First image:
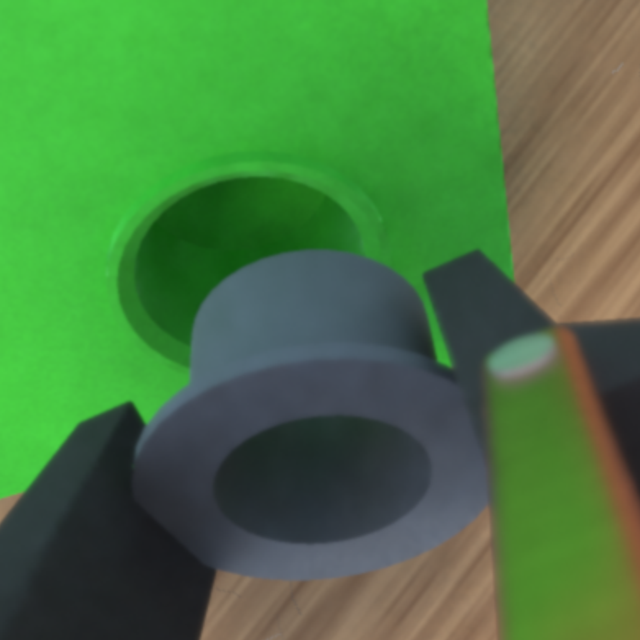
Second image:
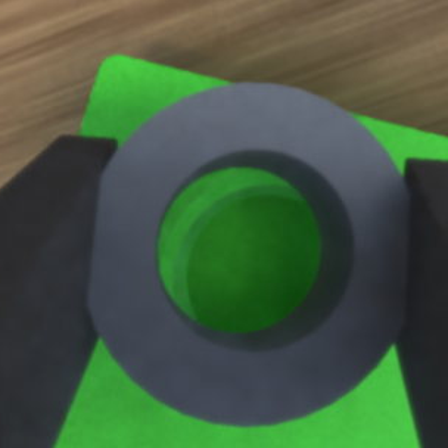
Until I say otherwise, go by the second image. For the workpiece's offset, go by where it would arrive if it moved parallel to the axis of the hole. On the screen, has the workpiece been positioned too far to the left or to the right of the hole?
It has been positioned too far to the left.

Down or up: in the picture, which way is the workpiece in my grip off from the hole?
up

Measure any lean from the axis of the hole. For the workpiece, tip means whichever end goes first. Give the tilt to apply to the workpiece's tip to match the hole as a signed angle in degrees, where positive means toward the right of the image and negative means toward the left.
+6°

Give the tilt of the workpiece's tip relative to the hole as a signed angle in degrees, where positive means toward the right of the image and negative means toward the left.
-6°
